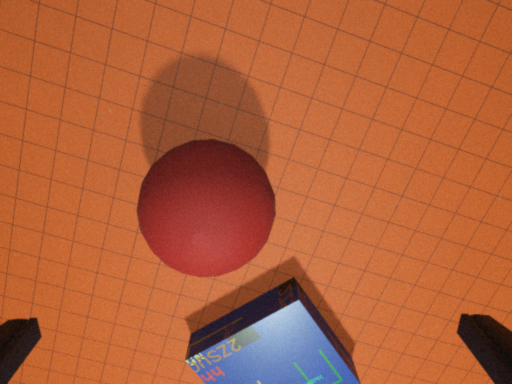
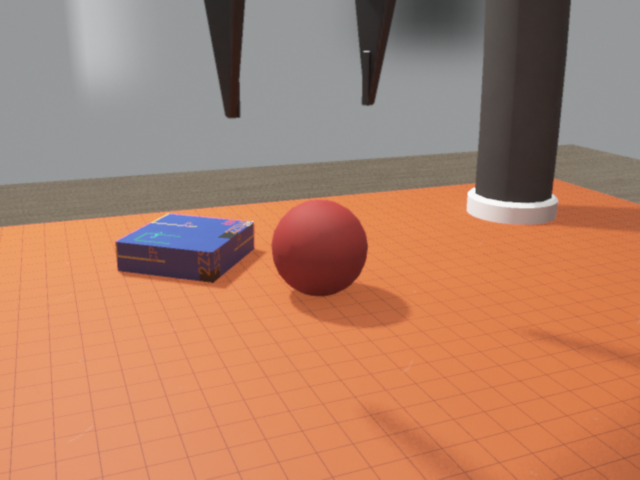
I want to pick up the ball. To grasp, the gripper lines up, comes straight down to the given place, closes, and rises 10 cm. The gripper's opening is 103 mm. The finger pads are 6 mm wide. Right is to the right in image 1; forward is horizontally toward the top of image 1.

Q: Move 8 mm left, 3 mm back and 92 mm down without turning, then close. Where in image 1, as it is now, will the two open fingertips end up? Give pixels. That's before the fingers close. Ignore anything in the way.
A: [125, 198] and [339, 197]

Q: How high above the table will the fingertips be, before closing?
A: 40 mm

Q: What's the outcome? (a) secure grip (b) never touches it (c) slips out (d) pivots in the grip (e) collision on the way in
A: a

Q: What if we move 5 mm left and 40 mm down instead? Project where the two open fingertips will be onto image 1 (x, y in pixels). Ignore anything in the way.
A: [86, 247] and [383, 245]
